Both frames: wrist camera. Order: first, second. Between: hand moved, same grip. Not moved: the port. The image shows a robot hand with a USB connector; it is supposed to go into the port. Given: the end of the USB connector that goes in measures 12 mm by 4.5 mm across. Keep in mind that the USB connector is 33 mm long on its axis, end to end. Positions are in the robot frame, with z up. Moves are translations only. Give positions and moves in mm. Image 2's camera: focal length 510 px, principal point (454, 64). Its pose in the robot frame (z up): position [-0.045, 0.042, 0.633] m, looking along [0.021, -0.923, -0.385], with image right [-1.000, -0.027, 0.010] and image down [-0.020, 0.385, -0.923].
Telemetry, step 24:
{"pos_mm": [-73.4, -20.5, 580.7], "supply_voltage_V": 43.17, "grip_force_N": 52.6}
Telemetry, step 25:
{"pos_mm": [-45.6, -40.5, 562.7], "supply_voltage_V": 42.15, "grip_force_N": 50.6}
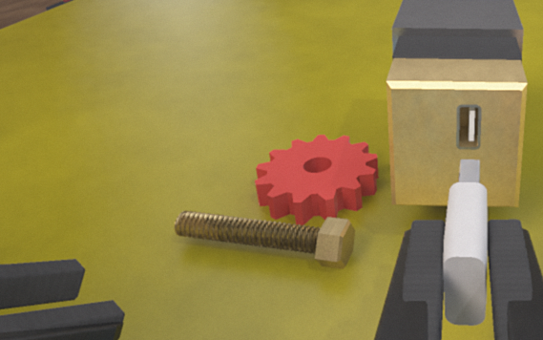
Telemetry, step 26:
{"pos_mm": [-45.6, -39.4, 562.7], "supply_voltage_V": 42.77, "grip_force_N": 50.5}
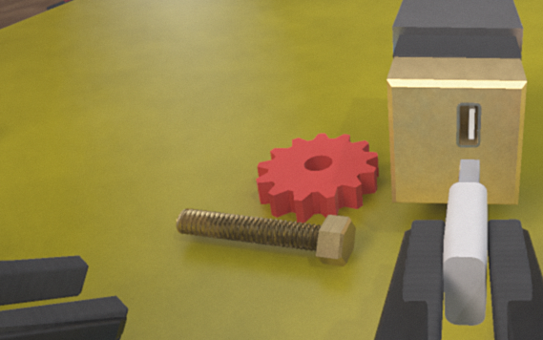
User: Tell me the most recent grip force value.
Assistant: 50.5 N

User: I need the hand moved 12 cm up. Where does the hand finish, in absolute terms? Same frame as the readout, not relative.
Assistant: [-45.6, -39.4, 682.7]

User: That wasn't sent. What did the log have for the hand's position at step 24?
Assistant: [-73.4, -20.5, 580.7]

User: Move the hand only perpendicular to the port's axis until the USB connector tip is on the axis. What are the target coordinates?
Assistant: [-45.6, -39.4, 562.7]
